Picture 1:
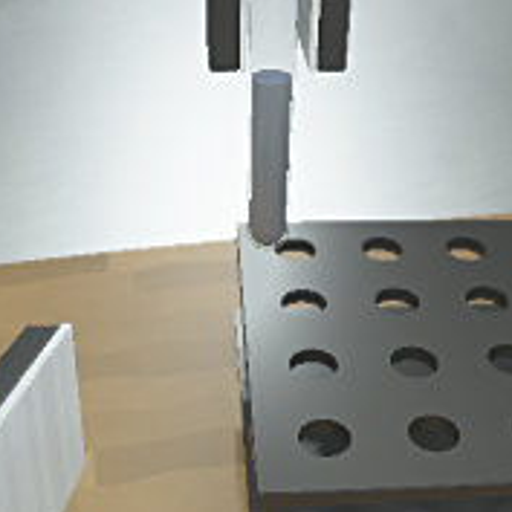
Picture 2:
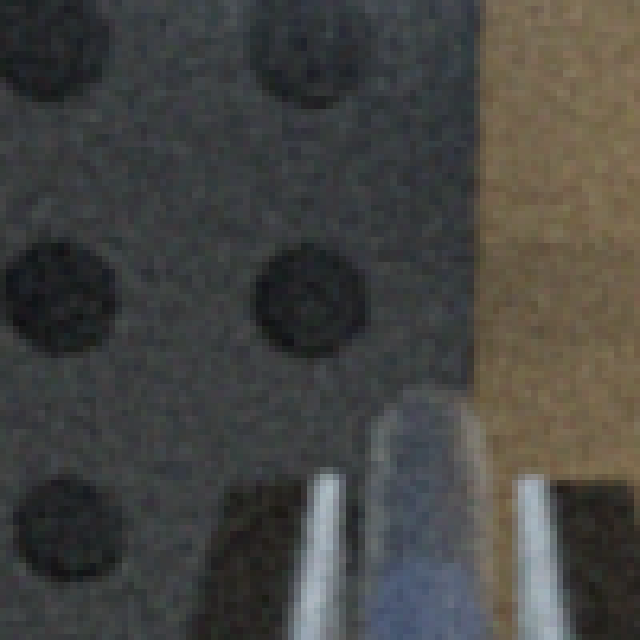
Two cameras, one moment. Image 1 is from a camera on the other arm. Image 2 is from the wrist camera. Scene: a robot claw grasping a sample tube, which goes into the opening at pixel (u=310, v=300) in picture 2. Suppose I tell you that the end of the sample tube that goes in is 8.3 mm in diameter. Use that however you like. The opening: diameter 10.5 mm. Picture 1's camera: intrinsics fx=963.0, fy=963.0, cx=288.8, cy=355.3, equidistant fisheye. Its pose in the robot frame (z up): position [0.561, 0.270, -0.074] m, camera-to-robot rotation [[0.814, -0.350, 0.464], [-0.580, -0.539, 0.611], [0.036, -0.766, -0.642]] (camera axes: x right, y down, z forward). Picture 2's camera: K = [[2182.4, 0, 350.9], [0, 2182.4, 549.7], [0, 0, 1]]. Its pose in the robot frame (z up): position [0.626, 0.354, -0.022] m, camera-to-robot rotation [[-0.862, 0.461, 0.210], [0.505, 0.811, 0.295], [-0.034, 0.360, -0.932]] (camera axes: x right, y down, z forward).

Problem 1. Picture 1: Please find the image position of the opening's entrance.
(313,364)
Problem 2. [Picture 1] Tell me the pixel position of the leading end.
(267,246)
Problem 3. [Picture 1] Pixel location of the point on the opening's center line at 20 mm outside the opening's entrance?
(318,287)
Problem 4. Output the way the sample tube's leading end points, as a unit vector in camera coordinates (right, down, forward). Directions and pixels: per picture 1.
[-0.04, 0.77, 0.64]
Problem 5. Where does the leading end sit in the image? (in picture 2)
(429,428)
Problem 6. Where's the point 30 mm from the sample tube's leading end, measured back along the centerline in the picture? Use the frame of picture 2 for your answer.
(428,578)
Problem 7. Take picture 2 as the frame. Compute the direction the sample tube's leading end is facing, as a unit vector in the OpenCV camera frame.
[0.03, -0.36, 0.93]
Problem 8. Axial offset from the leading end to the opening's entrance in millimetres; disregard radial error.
28.5 mm
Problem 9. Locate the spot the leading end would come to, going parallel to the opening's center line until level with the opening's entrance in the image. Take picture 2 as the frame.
(429,327)
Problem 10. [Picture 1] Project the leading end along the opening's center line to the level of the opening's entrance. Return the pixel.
(264,359)
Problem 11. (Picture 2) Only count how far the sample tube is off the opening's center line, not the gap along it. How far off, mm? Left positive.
-10.4 mm
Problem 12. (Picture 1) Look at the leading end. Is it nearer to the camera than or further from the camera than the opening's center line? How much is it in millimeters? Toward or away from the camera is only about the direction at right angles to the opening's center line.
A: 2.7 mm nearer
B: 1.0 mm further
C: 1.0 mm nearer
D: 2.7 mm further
B
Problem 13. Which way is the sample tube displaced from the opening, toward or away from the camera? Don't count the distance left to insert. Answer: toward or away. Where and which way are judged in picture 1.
away
